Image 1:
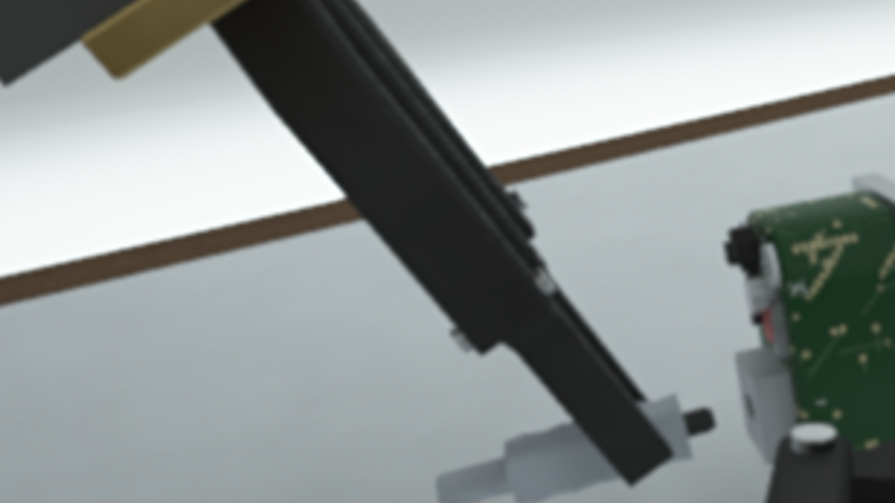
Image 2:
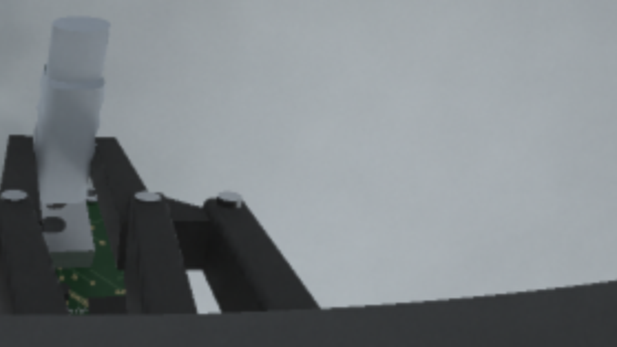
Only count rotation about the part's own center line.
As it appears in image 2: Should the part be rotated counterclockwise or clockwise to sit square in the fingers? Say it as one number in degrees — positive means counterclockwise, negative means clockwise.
-6.5

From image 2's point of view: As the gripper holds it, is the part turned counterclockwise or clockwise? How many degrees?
6.5 degrees counterclockwise

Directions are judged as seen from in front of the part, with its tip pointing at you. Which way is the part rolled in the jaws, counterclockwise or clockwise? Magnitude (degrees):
6.5 degrees clockwise

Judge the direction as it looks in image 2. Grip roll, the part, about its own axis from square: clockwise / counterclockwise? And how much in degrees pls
6.5 degrees counterclockwise
